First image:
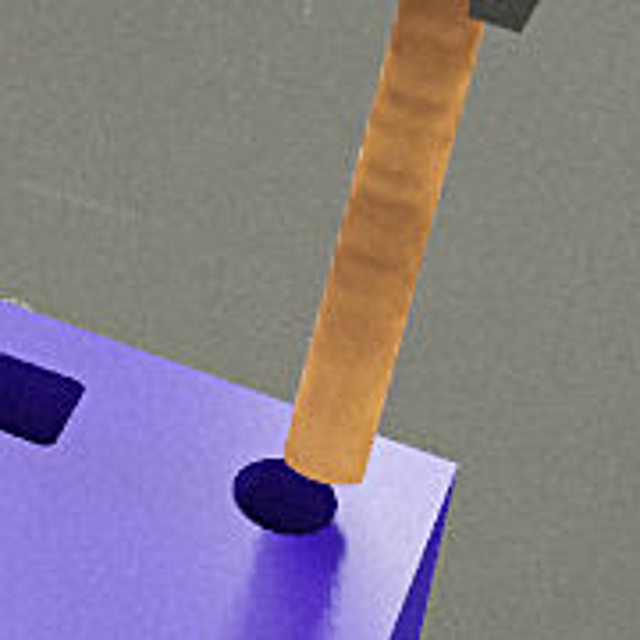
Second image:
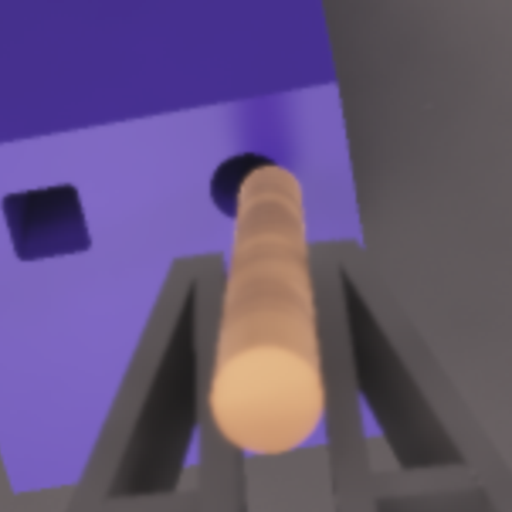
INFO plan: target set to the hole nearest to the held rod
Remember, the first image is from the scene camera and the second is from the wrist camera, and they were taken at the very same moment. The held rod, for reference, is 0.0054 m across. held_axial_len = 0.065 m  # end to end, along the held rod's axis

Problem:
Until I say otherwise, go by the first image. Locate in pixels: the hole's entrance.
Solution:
(284, 496)
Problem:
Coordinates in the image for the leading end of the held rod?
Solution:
(323, 464)
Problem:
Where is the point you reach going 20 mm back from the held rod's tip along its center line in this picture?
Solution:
(396, 185)
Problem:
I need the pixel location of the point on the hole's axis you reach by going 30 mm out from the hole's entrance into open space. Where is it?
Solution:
(349, 141)
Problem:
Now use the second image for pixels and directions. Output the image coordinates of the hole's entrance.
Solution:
(248, 187)
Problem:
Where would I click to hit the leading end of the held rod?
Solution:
(270, 196)
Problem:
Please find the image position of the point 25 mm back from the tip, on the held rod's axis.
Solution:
(269, 249)
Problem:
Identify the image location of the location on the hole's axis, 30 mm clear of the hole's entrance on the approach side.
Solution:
(260, 372)
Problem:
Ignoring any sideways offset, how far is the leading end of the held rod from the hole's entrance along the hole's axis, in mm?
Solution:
3.5 mm
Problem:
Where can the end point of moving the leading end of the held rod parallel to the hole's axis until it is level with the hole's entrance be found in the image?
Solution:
(268, 178)
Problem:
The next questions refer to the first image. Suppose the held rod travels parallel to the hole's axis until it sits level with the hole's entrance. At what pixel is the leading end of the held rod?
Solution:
(315, 502)
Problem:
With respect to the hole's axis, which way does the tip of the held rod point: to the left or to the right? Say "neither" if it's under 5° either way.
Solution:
neither
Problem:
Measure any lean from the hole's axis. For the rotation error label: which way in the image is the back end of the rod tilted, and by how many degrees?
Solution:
Right, 4°
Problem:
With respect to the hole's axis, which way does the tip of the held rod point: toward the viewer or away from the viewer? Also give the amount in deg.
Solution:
19° toward
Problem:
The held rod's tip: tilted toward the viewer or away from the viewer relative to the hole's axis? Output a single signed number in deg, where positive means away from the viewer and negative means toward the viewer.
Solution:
-19
